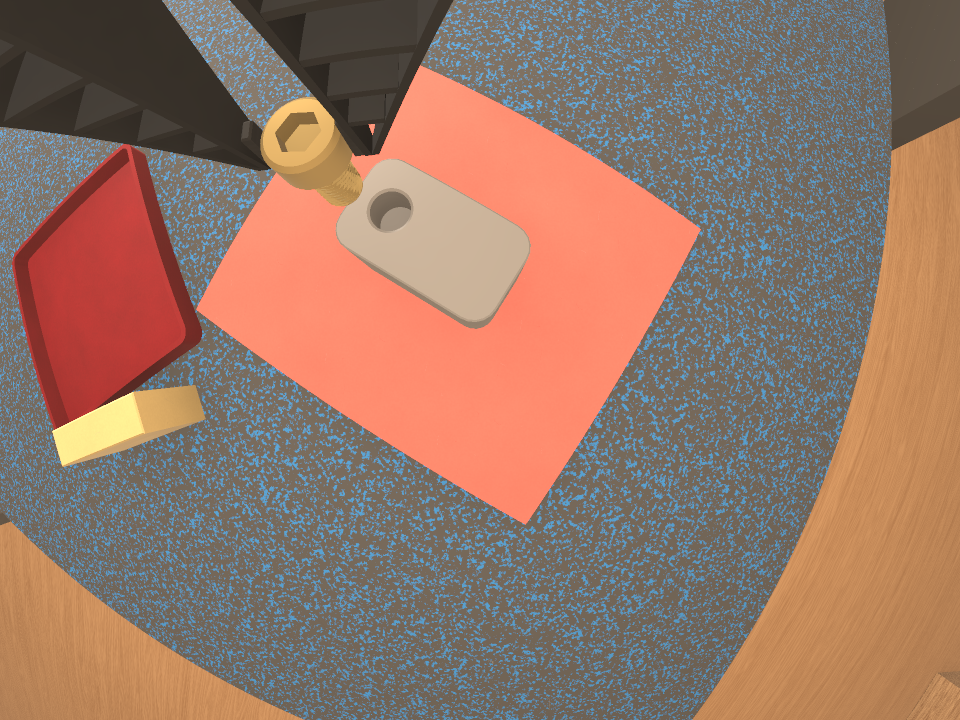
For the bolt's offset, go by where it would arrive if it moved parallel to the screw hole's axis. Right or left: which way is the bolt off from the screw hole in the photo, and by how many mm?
Left, 10 mm

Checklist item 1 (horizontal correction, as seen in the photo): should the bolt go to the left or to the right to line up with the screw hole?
Right

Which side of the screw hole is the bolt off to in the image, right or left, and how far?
Left, 10 mm

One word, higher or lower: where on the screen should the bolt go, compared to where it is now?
lower

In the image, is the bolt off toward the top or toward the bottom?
Top
